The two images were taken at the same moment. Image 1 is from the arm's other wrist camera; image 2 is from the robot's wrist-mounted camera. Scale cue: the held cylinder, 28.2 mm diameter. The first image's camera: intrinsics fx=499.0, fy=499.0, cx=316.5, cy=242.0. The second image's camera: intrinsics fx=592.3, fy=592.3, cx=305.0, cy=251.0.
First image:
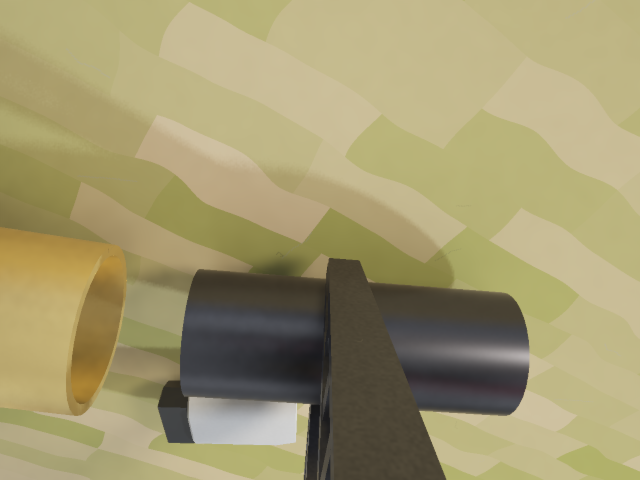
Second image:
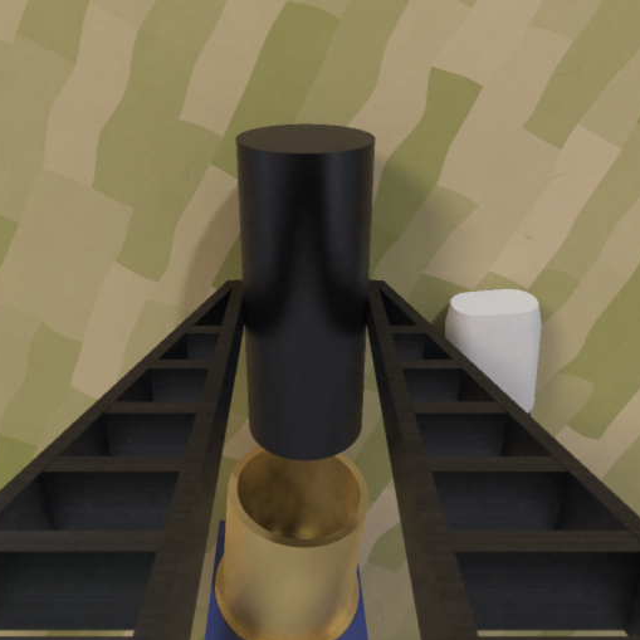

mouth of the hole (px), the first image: (100, 327)
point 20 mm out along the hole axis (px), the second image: (306, 425)
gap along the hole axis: 20 mm
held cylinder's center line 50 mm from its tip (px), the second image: (305, 233)
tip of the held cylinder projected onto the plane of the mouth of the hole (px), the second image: (298, 480)

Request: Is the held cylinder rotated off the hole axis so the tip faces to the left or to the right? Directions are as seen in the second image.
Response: right

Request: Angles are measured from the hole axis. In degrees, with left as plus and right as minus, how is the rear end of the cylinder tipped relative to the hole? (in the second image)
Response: +6°
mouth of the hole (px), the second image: (299, 487)
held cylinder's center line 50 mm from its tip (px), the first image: (412, 346)
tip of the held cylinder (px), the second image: (305, 420)
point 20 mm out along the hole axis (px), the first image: (193, 340)

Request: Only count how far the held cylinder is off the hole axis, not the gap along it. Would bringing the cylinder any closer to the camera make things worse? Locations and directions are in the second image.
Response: No

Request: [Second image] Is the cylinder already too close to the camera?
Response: No

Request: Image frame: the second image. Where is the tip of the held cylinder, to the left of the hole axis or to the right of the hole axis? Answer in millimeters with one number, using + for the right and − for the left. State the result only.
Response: 0
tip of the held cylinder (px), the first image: (194, 331)
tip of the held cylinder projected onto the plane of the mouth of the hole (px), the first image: (104, 319)

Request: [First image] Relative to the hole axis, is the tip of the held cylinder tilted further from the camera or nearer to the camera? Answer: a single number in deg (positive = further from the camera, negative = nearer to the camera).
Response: 4

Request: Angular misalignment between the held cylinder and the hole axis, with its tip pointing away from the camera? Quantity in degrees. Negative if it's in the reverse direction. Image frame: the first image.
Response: 4
